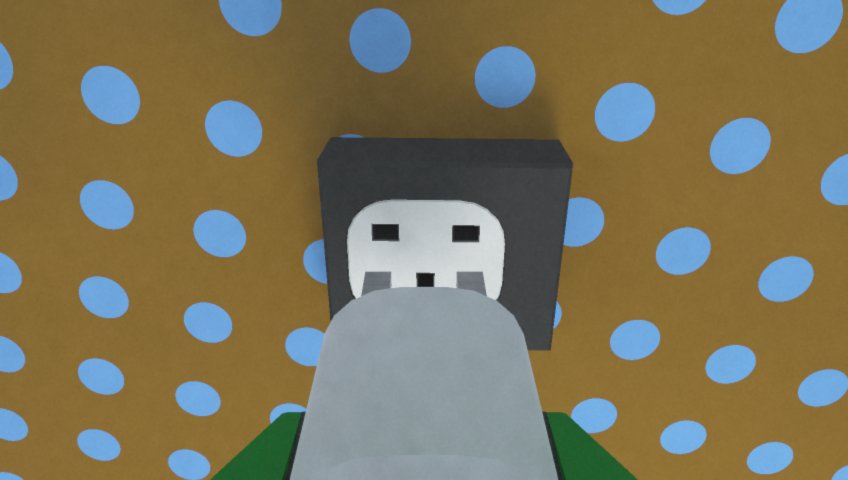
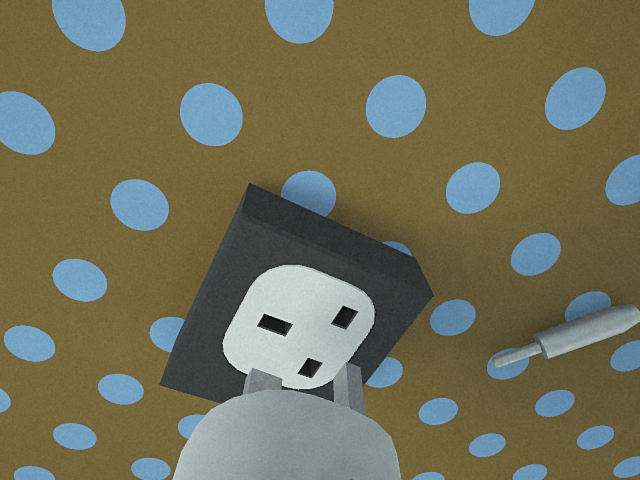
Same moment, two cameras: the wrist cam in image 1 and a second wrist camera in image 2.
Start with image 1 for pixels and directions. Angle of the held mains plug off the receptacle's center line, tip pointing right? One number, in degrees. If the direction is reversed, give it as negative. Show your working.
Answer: Tip at (424, 309)
30 mm back along its center line: (424, 395)
If it were straight, that would be at (419, 390)
The difference has a component of 5.2 px right
At about 4.87 px/mm, that's 5.2 / 4.87 = 1.1 mm
Its tail end leans asin(1.1 / 30) = 2° that way, so its tip points left
=> -2

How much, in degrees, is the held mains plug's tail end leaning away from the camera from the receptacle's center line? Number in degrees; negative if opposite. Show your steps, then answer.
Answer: If it were straight, the held mains plug would be seen about 33° from end-on
It's seen about 36° from end-on
Its tail end leans 36 - 33 = 3° away from the camera, so its tip points towards the camera
=> 3

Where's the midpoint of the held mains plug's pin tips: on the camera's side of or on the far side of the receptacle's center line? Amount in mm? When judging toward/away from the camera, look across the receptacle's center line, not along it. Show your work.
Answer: Image 1: tip at (424, 309), receptacle at (425, 263)
Image 2: tip at (291, 386), receptacle at (298, 333)
Let g be the gap along the axis, d the offset away from image 1's camera, and s the offset to the right in image 1
s ≈ 0.3 mm
In image 1 it looks 11.4 mm out along the axis: 0.48 g + 0.88 d = 11.4
In image 2 it looks 12.9 mm out along the axis: 0.66 g - 0.37 d + 0.65 s = 12.9
Solving: g = 20.3 mm, d = 1.9 mm
=> far side, 1.9 mm

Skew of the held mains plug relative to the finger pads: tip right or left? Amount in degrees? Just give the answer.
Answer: 0°
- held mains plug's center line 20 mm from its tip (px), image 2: (286, 463)
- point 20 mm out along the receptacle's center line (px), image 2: (298, 387)
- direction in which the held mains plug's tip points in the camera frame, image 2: [0.00, -0.49, 0.87]
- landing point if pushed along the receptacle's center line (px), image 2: (292, 332)
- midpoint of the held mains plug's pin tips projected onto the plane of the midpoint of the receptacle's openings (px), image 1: (426, 269)

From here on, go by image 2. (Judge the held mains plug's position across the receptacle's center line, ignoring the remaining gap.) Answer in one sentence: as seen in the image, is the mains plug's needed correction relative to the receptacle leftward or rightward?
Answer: Its needed correction is rightward.
